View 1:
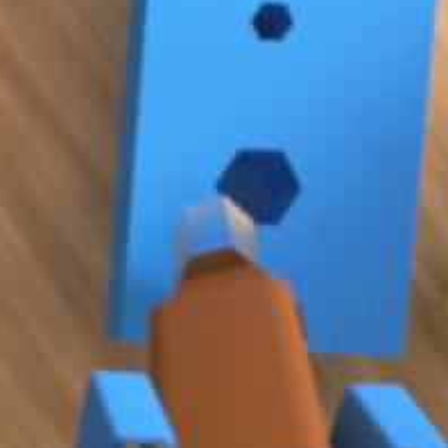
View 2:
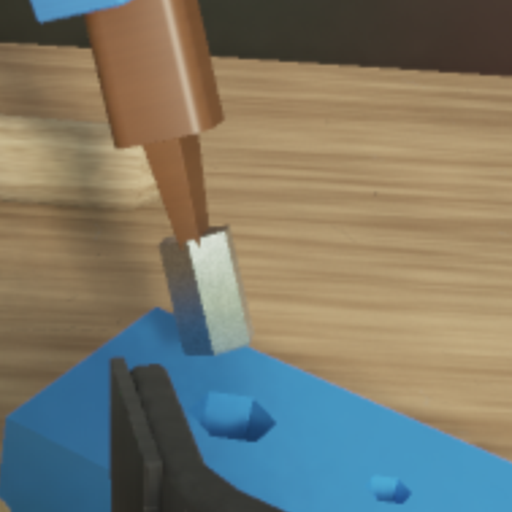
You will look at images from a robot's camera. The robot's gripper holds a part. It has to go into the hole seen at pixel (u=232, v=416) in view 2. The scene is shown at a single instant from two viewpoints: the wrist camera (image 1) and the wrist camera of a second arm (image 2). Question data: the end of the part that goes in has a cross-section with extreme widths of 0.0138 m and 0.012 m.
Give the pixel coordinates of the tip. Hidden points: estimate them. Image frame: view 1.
(211, 230)

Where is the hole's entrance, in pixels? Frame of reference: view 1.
(258, 187)

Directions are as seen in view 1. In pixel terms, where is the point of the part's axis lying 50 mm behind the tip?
(231, 376)

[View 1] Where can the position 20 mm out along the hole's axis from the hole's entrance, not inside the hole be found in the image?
(292, 174)

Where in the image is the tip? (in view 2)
(219, 346)

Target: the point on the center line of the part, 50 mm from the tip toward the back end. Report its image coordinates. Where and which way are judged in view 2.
(157, 75)

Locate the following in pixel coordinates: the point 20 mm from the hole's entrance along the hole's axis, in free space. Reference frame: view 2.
(252, 320)

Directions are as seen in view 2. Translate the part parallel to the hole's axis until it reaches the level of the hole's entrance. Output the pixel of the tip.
(214, 375)

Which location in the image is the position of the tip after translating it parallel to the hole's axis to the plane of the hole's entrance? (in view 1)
(202, 233)

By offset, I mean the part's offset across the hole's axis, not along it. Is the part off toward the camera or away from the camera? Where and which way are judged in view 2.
away from the camera

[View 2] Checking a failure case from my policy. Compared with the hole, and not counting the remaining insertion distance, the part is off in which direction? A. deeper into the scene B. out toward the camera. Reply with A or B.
A

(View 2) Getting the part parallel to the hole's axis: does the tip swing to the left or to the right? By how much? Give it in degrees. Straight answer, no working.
left, 23.2 degrees

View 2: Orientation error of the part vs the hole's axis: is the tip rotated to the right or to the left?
right

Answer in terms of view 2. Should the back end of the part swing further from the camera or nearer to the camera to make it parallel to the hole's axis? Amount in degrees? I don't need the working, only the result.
nearer, 18.3 degrees

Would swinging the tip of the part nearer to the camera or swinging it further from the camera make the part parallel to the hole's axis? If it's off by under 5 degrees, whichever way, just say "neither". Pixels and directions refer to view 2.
further

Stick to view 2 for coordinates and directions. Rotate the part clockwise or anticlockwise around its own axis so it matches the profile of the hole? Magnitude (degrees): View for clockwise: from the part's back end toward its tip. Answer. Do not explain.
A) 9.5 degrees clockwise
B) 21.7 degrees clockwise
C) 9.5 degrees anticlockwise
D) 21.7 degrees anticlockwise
B
